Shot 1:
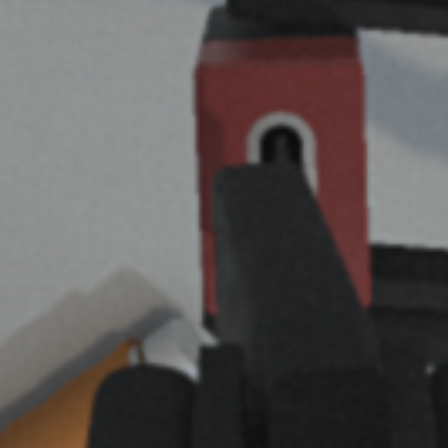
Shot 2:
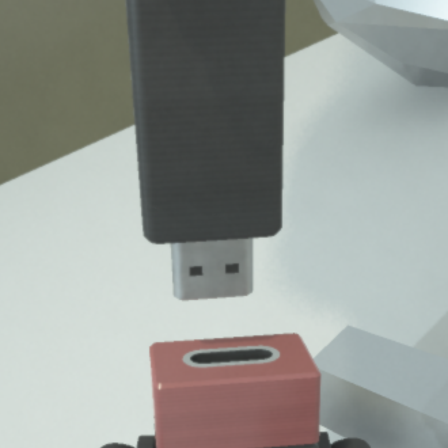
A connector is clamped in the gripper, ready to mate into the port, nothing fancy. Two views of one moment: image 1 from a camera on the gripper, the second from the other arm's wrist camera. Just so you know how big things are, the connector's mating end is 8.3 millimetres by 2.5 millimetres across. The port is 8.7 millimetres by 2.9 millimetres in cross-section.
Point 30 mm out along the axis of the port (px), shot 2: [225, 53]
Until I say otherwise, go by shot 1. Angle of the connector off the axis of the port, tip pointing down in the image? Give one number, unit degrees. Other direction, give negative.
0
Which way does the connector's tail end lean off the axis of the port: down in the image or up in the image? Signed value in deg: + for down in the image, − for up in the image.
0
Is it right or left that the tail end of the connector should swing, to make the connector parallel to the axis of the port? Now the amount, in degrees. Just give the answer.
6° left
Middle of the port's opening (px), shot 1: [282, 189]
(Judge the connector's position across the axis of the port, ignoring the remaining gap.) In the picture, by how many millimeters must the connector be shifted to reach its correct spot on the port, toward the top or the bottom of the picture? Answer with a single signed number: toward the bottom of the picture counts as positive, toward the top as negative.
-1.6 mm
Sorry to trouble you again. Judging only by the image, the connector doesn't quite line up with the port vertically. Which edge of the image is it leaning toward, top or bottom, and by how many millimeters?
Bottom, 1.6 mm
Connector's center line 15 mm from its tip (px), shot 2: [209, 151]
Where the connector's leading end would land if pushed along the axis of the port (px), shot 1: [254, 212]
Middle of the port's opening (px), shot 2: [231, 356]
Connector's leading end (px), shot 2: [213, 294]
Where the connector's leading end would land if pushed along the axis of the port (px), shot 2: [215, 350]
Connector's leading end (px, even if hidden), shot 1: [252, 239]
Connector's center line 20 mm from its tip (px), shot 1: [283, 344]
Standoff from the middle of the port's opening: 6.4 mm
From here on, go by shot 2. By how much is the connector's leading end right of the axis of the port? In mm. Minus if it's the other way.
-1.7
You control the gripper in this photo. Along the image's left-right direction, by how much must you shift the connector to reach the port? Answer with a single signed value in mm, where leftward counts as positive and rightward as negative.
-1.7 mm
